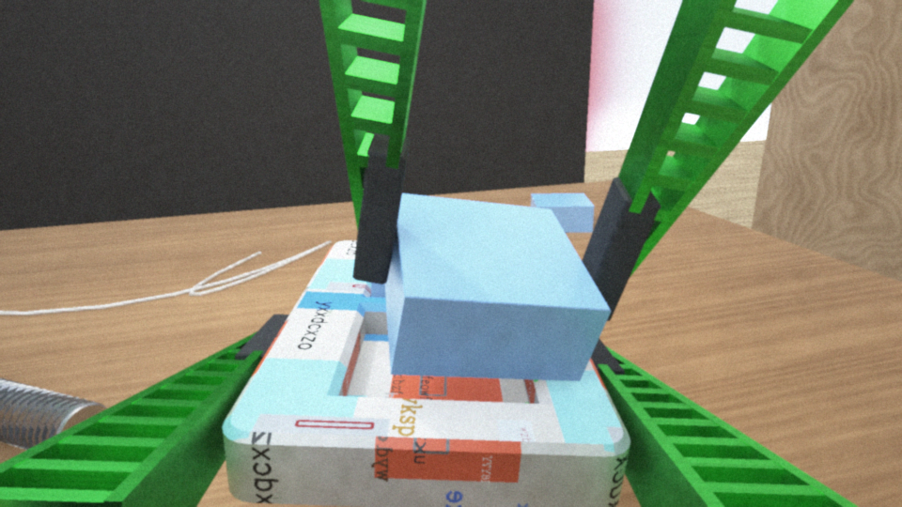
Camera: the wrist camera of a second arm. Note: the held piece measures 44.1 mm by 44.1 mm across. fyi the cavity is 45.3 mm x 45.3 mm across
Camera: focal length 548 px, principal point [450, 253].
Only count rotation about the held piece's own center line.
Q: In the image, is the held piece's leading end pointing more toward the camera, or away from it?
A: Away
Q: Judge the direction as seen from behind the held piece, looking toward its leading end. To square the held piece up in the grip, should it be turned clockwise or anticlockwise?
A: Clockwise
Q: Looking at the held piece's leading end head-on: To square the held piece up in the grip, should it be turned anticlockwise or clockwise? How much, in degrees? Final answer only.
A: Anticlockwise, 9°
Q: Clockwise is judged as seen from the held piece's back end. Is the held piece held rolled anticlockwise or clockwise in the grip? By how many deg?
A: Anticlockwise, 9°
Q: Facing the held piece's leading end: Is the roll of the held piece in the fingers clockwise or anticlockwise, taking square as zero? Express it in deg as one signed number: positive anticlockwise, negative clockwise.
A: -9
